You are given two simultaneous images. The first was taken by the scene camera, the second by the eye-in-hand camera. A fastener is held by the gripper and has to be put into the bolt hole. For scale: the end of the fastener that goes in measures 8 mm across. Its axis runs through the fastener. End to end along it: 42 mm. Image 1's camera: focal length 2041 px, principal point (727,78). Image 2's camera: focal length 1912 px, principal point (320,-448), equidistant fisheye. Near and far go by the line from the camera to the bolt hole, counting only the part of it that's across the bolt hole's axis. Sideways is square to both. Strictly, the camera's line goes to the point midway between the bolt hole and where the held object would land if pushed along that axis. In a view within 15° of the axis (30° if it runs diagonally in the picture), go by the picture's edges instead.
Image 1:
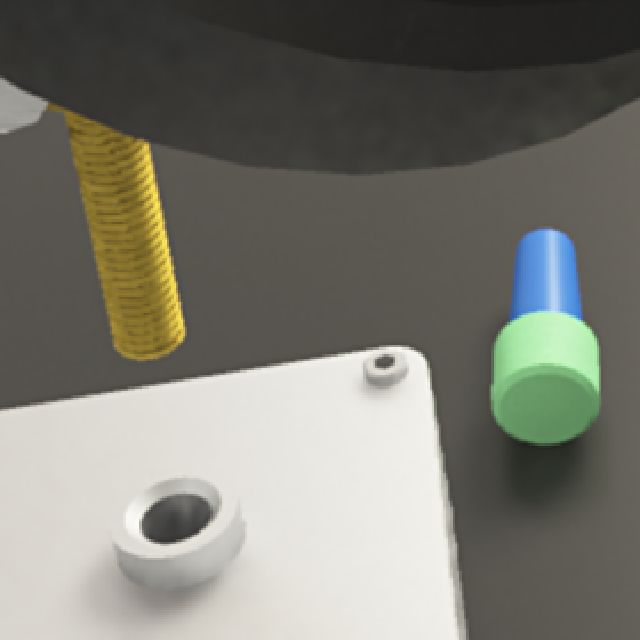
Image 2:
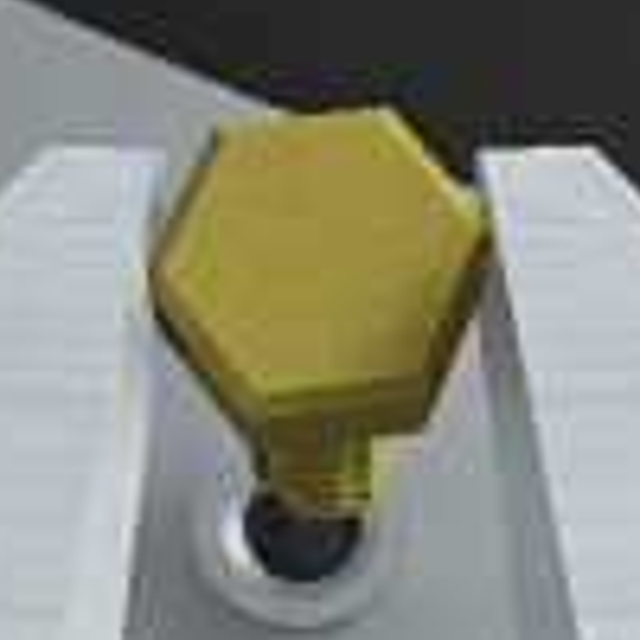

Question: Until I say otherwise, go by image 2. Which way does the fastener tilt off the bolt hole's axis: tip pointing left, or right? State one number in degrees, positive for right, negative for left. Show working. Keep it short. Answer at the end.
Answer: Tip at (319,460)
30 mm back along its center line: (319,333)
If it were straight, that would be at (292,336)
The difference has a component of 27.3 px right
At about 22.23 px/mm, that's 27.3 / 22.23 = 1.2 mm
Its back end leans asin(1.2 / 30) = 2° that way, so its tip points left
Final answer: -2
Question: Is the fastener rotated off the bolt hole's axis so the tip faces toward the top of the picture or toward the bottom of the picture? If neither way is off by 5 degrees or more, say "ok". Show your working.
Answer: Tip at (319,460)
30 mm back along its center line: (319,333)
If it were straight, that would be at (292,336)
The difference has a component of 2.8 px toward the top of the picture
At about 20.92 px/mm, that's 2.8 / 20.92 = 0.1 mm
Its back end leans asin(0.1 / 30) = 0° that way
Final answer: ok
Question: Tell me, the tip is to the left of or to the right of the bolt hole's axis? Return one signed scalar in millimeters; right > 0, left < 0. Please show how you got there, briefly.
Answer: Tip at (319,460), bolt hole at (301,523)
Gap along the axis ≈ 25.9 mm
Pushed straight in, it lands at (334,526)
Its miss has a component of 33.0 px right
Scale that way ≈ 13.94 px/mm
Offset = 33.0 / 13.94 = 2.4 mm
Final answer: +2.4
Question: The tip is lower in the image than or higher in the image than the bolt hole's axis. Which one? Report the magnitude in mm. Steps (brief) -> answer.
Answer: Tip at (319,460), bolt hole at (301,523)
Gap along the axis ≈ 25.9 mm
Pushed straight in, it lands at (334,526)
Its miss has a component of 3.8 px toward the bottom of the picture
Scale that way ≈ 13.19 px/mm
Offset = 3.8 / 13.19 = 0.3 mm
Final answer: Lower, 0.3 mm
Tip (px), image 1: (150,339)
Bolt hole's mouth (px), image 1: (173,510)
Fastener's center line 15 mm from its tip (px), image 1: (128,233)
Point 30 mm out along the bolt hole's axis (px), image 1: (122,319)
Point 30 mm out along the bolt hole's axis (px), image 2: (275,442)
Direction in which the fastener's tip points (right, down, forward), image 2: [0.00, 0.62, 0.78]
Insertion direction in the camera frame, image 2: [0.04, 0.62, 0.78]
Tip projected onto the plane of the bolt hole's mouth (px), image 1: (192,503)
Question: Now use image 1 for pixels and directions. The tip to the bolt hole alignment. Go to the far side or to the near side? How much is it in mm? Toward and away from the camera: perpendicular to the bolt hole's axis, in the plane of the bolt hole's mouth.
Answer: Near side, 0.3 mm
